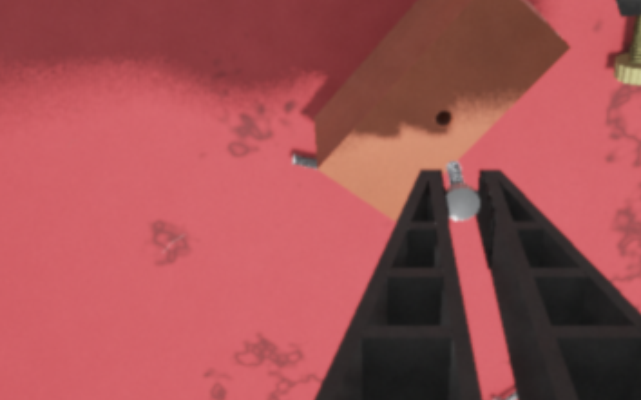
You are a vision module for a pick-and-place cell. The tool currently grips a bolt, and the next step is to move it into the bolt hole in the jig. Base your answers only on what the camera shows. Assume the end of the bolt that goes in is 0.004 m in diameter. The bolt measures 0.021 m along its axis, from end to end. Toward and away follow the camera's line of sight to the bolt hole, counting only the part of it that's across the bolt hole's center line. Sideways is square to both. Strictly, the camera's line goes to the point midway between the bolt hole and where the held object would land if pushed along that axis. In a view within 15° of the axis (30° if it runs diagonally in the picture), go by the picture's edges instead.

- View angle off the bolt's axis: 27°
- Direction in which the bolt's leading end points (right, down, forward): [0.00, -0.49, 0.87]
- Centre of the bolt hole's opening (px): (444, 119)
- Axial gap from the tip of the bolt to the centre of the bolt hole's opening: 23.6 mm
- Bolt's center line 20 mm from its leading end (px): (460, 202)
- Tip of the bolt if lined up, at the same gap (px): (460, 158)
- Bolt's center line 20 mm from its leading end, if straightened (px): (469, 207)
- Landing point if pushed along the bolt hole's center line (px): (438, 127)
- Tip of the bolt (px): (453, 166)

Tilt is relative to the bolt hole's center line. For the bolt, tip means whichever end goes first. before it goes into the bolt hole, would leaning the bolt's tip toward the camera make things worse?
no

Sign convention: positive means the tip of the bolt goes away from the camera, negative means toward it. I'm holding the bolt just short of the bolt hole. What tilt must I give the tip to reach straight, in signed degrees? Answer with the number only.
-6

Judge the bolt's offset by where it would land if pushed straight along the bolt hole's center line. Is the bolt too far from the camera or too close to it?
Too far from the camera, by 1.7 mm.
